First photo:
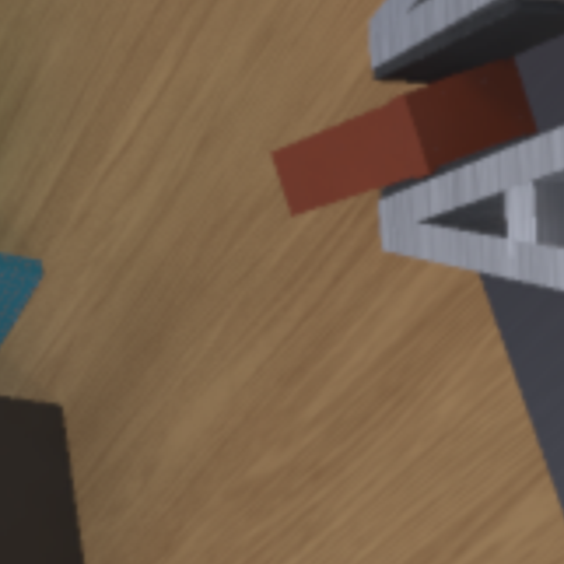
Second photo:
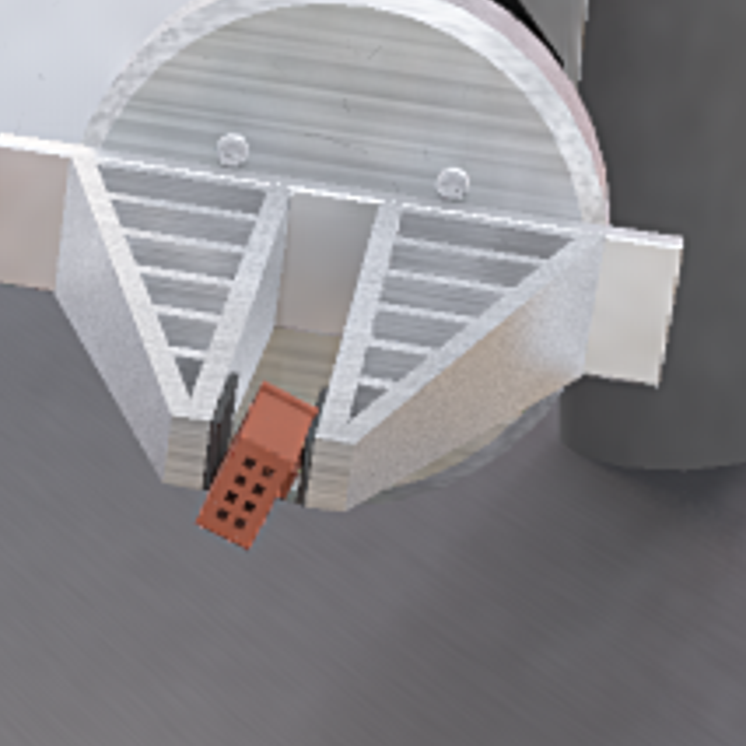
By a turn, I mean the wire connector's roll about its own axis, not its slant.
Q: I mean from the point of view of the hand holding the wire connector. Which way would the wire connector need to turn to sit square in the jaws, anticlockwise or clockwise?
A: clockwise
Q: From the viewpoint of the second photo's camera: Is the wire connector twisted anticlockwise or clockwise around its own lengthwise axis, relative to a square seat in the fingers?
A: clockwise
